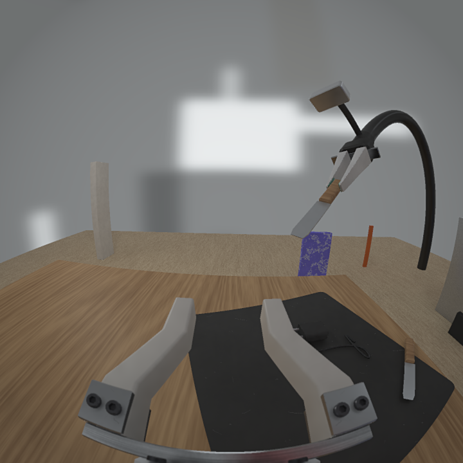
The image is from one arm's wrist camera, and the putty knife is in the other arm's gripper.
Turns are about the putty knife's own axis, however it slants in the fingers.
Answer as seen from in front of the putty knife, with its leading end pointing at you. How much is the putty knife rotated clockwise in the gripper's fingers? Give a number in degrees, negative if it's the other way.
20

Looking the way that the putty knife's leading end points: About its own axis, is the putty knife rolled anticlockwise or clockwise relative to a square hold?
Anticlockwise
